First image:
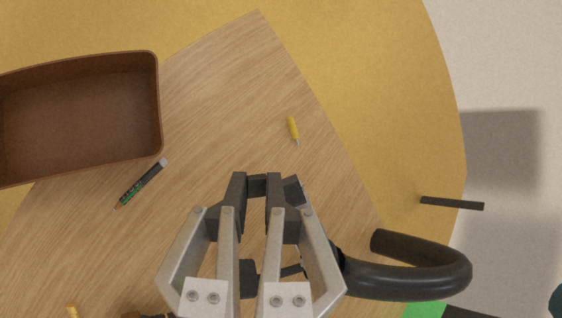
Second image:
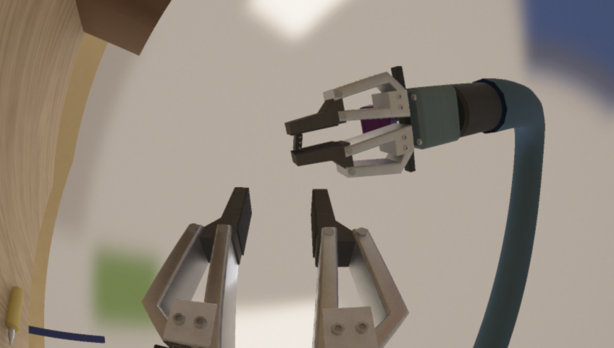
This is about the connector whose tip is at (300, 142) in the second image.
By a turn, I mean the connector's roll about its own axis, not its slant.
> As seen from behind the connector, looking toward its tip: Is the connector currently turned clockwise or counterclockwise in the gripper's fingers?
Counterclockwise
